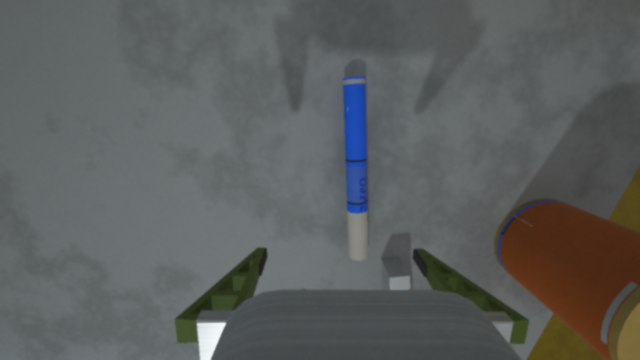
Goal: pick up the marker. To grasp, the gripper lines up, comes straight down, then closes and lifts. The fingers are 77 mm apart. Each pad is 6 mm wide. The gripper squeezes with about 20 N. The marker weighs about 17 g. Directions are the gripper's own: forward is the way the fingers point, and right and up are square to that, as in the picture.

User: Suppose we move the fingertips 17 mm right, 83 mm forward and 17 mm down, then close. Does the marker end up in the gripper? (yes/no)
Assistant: yes

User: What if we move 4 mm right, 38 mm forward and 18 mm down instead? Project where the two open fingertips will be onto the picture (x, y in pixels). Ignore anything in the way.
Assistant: [282, 251] and [398, 251]

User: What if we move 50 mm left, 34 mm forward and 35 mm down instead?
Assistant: [200, 275] and [317, 276]

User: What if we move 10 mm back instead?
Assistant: [264, 261] and [418, 262]
